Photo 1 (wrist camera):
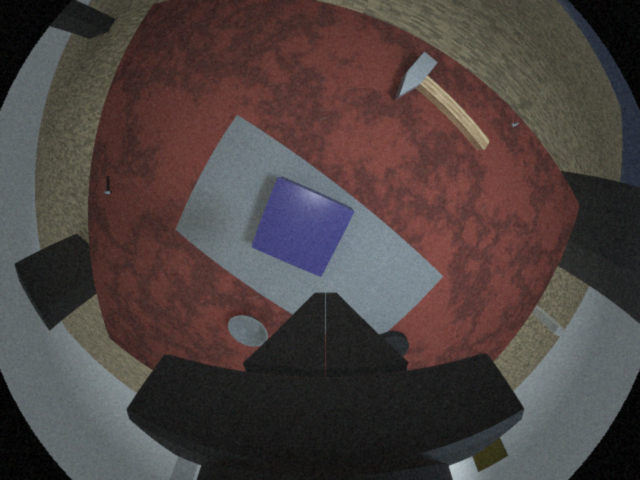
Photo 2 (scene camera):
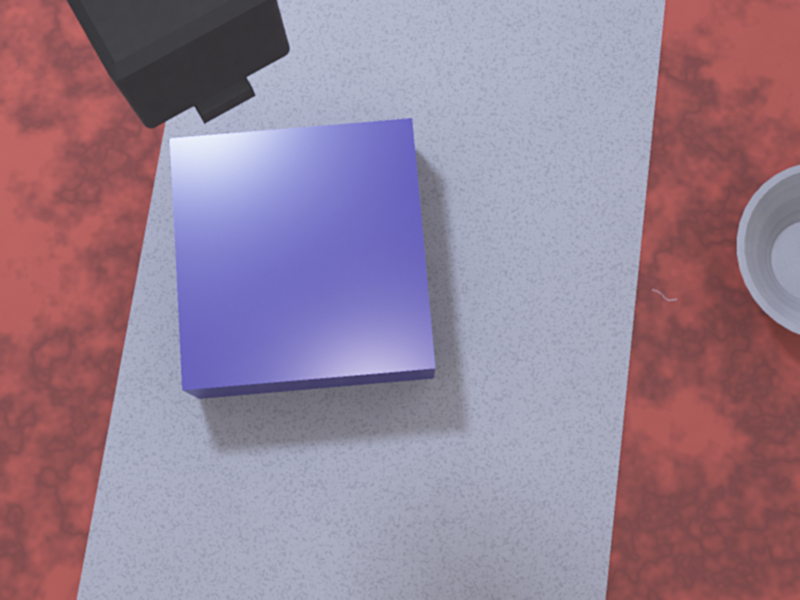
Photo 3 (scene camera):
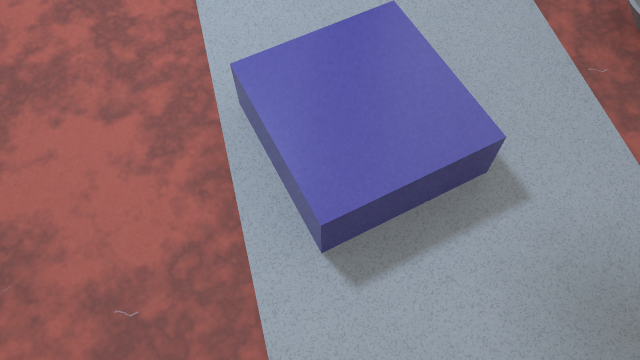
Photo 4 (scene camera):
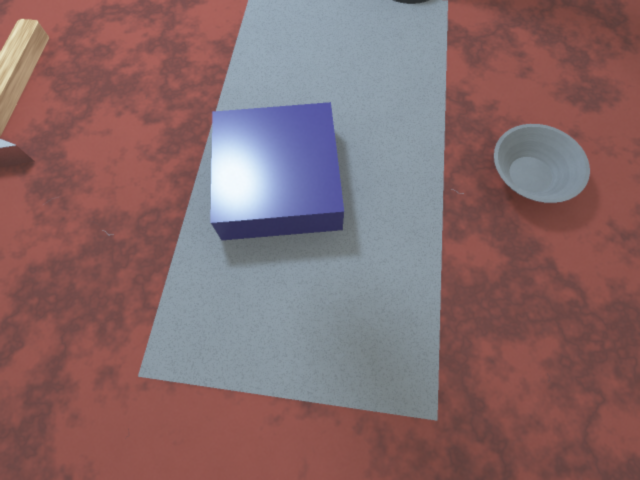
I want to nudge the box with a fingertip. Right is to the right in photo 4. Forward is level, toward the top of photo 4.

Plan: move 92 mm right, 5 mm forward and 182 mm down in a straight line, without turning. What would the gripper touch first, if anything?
Nothing
